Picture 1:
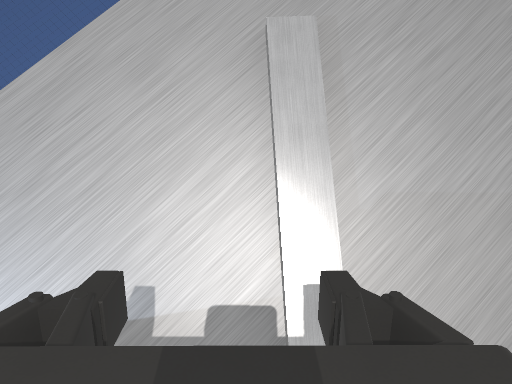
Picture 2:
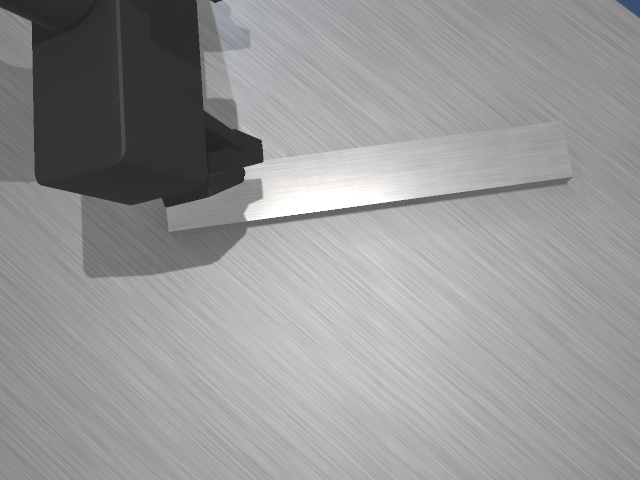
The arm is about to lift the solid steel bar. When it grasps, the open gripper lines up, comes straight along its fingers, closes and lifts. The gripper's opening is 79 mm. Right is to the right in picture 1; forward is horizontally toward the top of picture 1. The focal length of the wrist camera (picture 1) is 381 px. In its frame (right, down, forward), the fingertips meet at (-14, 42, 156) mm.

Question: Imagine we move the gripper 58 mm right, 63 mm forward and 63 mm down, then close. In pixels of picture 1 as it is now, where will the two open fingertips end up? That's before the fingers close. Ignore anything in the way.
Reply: (262, 186) and (391, 186)

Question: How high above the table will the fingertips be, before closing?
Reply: 10 mm

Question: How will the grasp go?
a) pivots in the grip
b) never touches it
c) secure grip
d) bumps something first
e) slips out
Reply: c

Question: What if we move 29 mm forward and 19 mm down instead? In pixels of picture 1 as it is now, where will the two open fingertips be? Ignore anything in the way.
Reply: (143, 231) and (309, 232)

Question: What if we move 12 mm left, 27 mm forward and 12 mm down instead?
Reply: (111, 232) and (284, 233)
